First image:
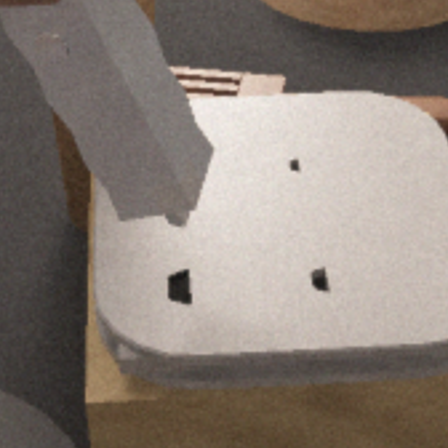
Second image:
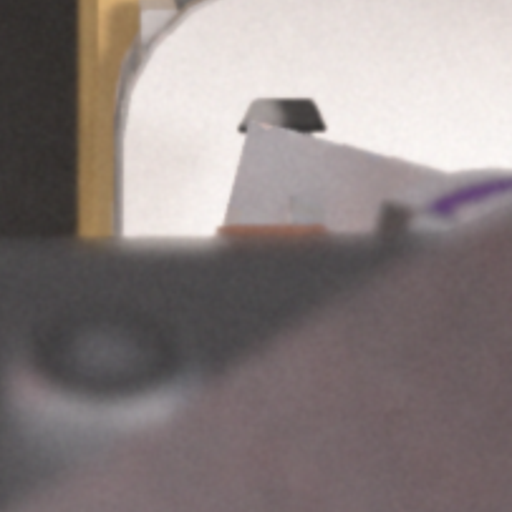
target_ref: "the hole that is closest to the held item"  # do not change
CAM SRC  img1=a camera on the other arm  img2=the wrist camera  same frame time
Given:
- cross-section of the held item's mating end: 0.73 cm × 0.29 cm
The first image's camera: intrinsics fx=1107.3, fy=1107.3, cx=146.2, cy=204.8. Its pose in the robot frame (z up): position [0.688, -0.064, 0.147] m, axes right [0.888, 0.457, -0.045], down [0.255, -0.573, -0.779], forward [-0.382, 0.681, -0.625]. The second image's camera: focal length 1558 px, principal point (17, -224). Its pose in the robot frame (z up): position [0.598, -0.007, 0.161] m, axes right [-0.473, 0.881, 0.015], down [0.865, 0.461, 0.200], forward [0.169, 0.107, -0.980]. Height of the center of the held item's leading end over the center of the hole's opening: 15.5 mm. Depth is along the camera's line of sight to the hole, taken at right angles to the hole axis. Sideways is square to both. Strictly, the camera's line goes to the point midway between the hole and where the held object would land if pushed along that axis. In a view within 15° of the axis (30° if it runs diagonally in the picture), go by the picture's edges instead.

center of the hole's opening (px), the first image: (179, 287)
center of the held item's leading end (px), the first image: (182, 210)
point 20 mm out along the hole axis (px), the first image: (175, 176)
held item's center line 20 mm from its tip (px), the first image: (118, 95)
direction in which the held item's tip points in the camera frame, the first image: [0.41, 0.71, 0.57]
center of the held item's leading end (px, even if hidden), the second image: (296, 210)
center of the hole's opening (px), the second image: (282, 115)
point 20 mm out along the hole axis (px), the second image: (333, 230)
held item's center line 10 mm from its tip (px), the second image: (324, 225)
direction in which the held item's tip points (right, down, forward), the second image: [-0.02, 0.18, 0.98]
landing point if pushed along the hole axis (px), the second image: (261, 124)
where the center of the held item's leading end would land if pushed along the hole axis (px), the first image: (184, 295)
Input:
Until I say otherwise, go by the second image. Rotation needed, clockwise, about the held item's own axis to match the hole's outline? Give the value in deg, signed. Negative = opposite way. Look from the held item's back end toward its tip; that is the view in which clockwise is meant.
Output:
-17.3
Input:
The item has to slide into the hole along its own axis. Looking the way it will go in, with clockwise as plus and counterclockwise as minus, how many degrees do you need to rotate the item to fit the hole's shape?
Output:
-17.3°
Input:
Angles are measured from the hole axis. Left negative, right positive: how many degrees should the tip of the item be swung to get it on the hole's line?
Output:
8.6°
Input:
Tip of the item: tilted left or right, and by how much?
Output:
Left by 8.6°
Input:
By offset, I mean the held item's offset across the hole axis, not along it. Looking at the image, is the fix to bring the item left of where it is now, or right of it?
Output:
The fix is to bring it right.
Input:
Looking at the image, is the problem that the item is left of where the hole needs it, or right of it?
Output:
It's left of it.
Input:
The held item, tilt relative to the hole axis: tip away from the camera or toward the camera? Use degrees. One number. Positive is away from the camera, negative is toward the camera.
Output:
19.9
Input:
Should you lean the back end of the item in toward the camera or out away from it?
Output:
away
